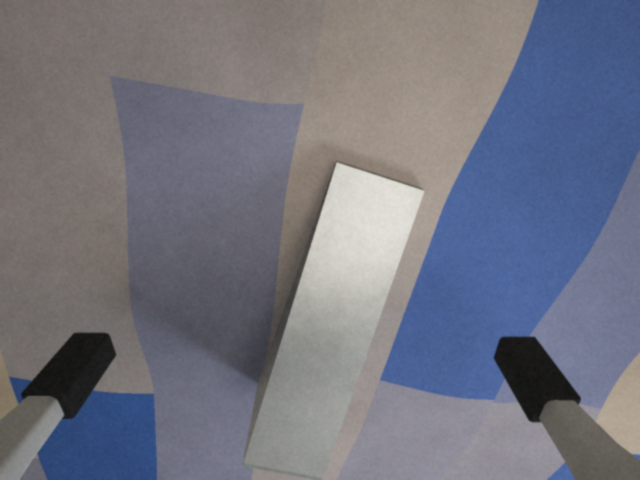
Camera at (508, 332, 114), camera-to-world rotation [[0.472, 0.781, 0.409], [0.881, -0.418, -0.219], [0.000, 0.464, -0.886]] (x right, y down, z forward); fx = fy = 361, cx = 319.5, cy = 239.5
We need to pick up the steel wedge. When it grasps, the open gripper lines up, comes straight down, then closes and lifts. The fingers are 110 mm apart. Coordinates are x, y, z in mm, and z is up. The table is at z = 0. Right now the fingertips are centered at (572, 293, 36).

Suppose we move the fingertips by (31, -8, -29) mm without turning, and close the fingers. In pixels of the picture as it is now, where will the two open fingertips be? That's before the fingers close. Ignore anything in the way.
(188, 351) and (464, 353)

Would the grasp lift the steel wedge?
Yes

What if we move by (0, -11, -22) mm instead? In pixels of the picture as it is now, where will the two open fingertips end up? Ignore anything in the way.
(121, 310) and (437, 313)

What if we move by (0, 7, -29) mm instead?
(170, 278) and (481, 281)

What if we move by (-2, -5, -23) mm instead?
(134, 297) and (452, 300)

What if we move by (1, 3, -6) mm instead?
(134, 326) and (498, 329)

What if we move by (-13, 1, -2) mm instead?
(89, 307) and (485, 311)

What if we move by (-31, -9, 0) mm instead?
(2, 277) and (428, 281)

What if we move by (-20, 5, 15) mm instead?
(32, 325) and (519, 330)
